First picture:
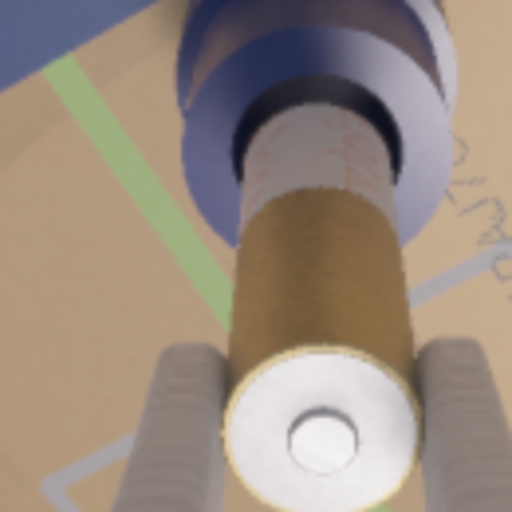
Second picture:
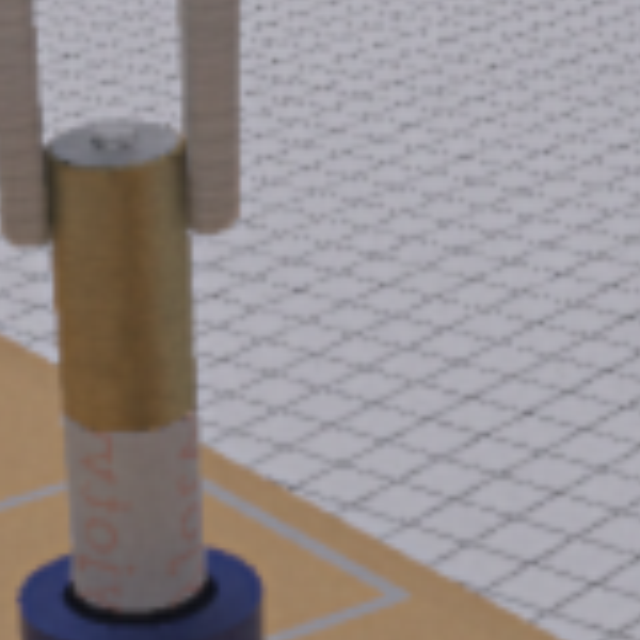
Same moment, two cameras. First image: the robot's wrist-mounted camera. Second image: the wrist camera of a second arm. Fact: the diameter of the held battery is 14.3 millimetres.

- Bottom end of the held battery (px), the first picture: (317, 172)
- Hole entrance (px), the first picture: (317, 154)
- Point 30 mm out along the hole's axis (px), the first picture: (319, 303)
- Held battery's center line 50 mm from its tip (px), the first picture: (323, 435)
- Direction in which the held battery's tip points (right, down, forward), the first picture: [-0.02, -0.40, 0.92]
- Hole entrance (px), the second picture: (140, 592)
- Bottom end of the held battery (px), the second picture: (139, 581)
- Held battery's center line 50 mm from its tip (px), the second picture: (114, 142)
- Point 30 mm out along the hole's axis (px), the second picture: (126, 331)
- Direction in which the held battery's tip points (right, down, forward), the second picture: [0.07, 0.87, 0.50]
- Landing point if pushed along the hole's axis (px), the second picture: (139, 585)
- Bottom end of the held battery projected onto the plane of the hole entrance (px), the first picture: (317, 170)
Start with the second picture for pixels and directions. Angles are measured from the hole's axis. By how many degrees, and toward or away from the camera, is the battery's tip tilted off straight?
3 degrees, away from the camera.
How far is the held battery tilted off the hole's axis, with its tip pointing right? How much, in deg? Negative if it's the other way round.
0
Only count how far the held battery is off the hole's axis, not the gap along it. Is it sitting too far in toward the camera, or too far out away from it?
Too far out away from it
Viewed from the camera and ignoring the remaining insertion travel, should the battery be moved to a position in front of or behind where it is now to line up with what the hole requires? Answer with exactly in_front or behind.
in_front
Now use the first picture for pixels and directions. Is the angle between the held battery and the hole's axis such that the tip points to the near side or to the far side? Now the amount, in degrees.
Far side, 3 degrees
